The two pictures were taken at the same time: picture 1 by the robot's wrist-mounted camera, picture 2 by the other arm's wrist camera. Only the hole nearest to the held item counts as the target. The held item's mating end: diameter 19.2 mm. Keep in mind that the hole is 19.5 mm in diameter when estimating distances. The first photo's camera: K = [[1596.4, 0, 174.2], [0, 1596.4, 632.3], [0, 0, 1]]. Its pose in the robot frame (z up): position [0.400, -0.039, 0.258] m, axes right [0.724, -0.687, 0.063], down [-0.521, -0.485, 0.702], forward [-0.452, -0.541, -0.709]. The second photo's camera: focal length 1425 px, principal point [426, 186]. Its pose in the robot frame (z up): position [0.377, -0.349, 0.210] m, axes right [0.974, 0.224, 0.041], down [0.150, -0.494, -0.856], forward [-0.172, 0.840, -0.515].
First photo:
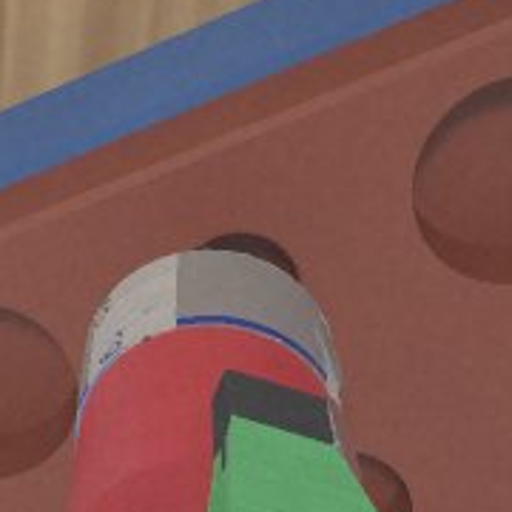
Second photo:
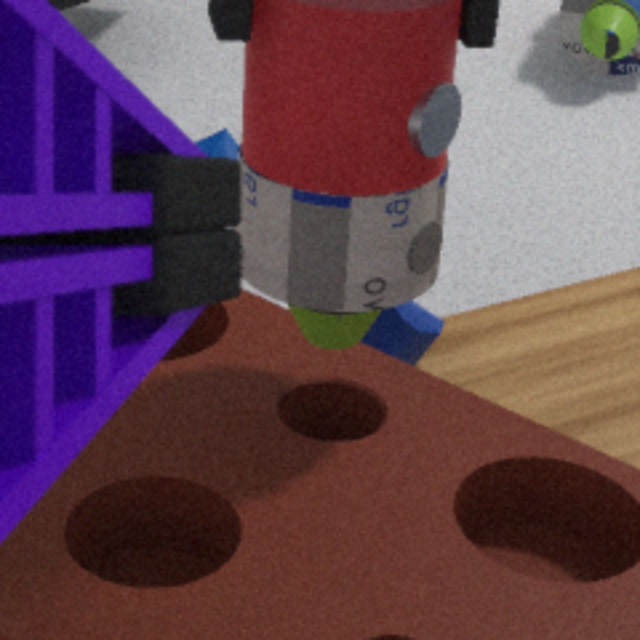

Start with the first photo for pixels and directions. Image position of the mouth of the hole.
[238, 293]
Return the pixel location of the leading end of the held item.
[208, 316]
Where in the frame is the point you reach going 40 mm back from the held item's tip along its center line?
[208, 460]
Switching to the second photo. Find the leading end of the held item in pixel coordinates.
[333, 334]
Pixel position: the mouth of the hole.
[331, 408]
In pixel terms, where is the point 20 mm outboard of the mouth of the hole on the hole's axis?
[341, 312]
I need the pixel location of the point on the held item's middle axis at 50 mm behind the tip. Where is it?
[349, 73]
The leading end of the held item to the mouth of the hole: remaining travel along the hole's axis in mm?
12 mm
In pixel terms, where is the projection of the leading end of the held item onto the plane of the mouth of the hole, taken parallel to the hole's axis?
[327, 391]
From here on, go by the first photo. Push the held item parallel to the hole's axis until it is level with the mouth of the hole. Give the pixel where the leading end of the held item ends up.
[206, 281]
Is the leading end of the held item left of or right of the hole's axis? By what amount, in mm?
left, 5 mm
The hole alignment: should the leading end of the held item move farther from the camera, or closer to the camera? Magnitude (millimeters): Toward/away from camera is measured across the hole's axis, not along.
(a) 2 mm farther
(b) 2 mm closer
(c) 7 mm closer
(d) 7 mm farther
a
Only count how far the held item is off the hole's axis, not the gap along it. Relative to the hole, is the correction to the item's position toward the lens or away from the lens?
Away from the lens
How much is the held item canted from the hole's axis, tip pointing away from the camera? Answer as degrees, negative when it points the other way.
-1
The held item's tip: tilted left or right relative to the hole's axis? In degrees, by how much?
right, 2°
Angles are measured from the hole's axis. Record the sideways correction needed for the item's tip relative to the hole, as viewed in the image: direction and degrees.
Left, 2°
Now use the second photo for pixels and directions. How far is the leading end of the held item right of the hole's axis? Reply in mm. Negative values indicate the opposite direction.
-1
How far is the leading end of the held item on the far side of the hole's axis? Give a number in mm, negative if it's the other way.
5
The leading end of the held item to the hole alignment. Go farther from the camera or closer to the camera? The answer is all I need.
closer
